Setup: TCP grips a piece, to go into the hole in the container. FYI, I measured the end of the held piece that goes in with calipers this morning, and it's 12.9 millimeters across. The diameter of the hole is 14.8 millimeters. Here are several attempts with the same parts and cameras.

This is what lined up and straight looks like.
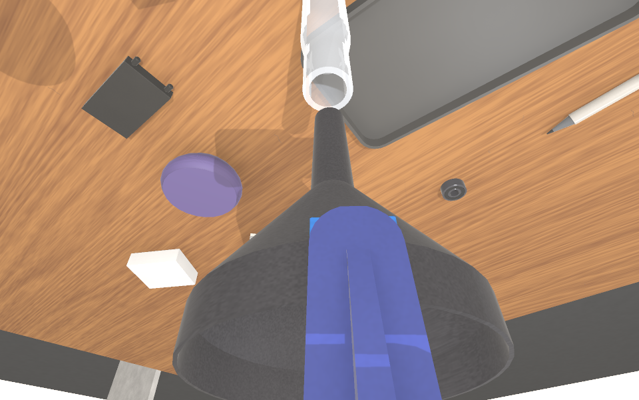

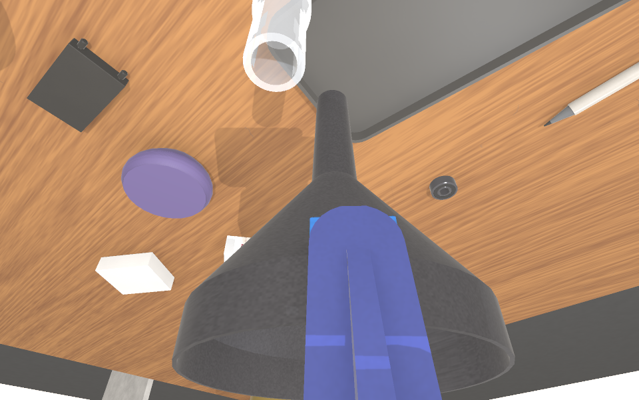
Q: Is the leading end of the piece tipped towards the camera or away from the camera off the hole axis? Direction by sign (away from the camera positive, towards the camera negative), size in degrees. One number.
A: -5

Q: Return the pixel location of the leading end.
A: x=332, y=102

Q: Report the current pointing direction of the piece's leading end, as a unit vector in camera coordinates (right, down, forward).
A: [0.00, -0.80, 0.60]

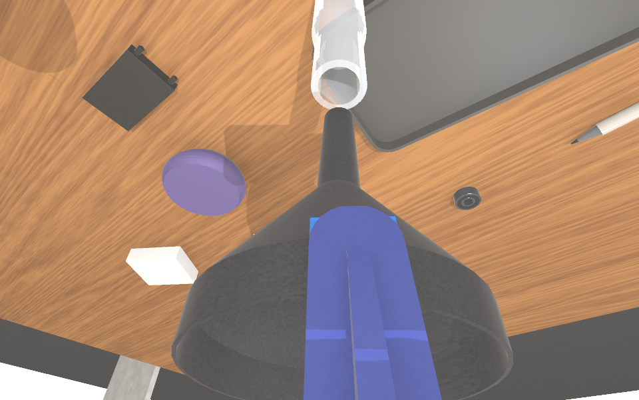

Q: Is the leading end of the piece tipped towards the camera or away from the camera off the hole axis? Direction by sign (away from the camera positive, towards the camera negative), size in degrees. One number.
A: 0

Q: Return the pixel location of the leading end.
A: x=338, y=119

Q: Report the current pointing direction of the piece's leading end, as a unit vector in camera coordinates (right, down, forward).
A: [0.04, -0.74, 0.67]

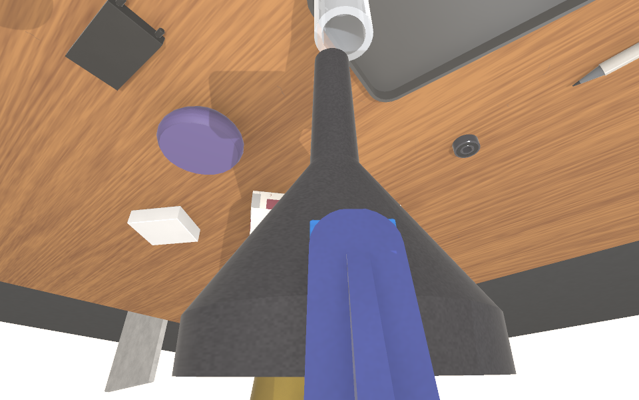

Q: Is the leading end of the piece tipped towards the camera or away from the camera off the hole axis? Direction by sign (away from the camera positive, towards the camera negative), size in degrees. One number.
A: -9

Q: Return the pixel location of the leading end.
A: x=331, y=61

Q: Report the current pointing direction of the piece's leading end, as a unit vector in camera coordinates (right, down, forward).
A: [-0.01, -0.90, 0.43]

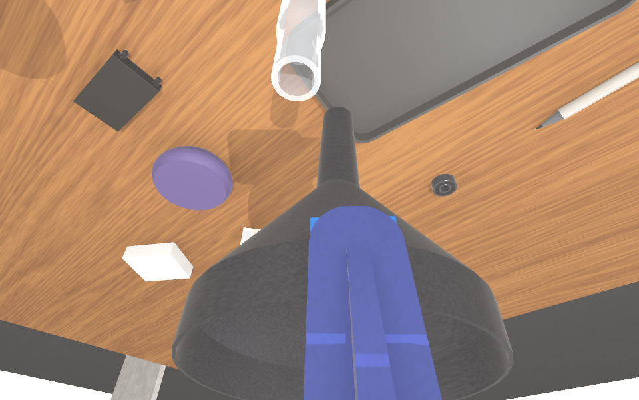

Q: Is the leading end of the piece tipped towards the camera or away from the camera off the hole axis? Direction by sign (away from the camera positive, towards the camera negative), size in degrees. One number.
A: 0

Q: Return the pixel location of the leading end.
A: x=337, y=118

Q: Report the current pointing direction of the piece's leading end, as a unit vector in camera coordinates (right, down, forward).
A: [0.03, -0.74, 0.67]
